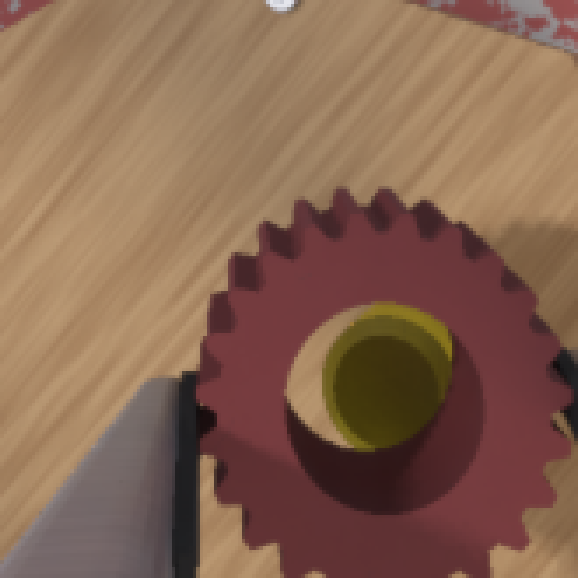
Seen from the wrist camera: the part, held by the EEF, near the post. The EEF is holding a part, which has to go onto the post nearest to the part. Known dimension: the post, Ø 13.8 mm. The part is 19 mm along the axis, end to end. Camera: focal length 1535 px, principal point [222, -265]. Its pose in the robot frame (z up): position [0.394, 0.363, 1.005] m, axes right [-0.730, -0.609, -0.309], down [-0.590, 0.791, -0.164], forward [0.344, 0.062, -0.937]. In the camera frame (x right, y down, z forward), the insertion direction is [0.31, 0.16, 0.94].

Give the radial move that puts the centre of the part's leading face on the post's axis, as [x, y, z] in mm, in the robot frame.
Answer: [-3.4, 2.7, 0.0]
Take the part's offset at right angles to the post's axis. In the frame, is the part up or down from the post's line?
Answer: It's up from the line in the frame.
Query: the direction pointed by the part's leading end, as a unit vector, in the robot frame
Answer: [0.24, 0.19, -0.95]
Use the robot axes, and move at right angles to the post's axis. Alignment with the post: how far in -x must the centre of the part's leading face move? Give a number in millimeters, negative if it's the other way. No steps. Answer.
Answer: 3
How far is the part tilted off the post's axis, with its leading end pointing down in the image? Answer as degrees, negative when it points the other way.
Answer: 0
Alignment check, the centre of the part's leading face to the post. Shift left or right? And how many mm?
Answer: right, 1 mm
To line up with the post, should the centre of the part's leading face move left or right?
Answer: right
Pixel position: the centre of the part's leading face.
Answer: [365, 356]
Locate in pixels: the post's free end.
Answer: [385, 392]
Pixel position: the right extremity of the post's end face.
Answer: [439, 396]
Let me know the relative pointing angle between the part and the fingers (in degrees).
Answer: 9 degrees
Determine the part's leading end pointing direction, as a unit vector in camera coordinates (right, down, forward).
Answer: [0.00, 0.17, 0.99]
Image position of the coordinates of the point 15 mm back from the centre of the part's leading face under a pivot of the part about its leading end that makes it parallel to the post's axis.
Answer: [326, 394]
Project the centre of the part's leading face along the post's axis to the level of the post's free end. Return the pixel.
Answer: [376, 345]
